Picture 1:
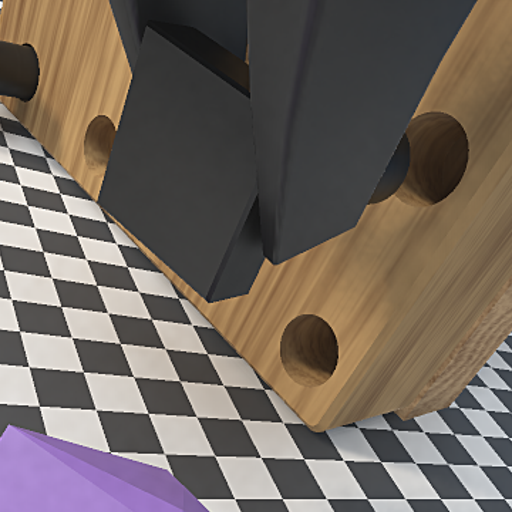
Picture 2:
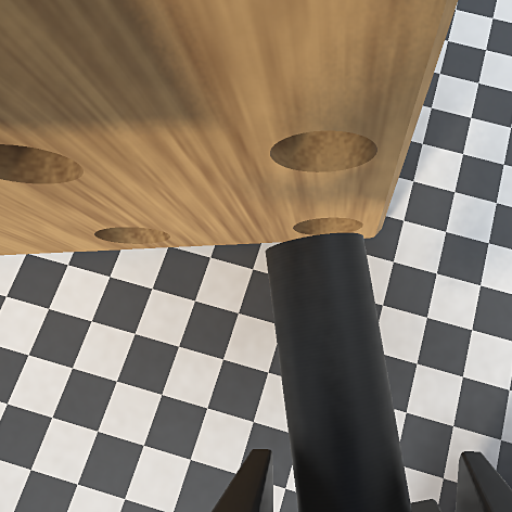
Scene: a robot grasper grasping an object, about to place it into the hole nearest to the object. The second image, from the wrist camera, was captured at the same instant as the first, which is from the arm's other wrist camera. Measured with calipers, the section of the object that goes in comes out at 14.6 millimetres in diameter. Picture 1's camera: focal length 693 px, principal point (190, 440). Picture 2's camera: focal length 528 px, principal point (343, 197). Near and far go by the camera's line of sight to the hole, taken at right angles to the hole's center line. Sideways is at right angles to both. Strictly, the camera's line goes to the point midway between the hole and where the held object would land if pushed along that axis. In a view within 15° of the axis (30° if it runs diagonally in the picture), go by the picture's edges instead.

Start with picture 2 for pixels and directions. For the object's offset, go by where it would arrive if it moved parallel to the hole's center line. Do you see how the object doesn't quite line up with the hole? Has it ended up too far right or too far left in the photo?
It's ended up too far left.
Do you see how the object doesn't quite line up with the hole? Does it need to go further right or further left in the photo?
It needs to go further right.
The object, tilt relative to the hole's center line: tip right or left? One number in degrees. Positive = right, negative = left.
-7
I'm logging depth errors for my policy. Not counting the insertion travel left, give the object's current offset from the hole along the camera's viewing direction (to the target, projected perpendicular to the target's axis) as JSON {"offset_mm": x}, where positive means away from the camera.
{"offset_mm": 2}
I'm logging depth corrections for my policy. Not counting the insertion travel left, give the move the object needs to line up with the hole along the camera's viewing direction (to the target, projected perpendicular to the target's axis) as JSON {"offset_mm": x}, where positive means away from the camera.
{"offset_mm": -2}
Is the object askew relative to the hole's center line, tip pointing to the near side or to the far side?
Near side
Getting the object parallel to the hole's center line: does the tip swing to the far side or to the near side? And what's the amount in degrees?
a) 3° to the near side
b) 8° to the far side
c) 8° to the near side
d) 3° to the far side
d
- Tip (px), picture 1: (370, 159)
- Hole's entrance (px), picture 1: (425, 160)
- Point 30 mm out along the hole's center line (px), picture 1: (327, 144)
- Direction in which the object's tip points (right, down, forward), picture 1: [0.68, -0.29, 0.68]
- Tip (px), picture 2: (314, 244)
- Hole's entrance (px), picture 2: (323, 153)
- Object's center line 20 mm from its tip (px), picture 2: (336, 386)
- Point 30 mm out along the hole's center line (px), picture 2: (332, 360)
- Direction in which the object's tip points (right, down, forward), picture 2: [-0.16, -0.95, 0.25]
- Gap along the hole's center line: 0.014 m
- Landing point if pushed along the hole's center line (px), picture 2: (311, 159)
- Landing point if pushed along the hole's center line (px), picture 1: (411, 165)
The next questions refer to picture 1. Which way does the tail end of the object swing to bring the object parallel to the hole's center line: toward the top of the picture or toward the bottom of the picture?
Up
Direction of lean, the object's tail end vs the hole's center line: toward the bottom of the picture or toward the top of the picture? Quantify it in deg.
Down, 5°
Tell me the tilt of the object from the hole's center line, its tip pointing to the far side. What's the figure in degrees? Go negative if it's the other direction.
5
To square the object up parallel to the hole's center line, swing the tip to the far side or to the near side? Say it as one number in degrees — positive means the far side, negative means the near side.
-5
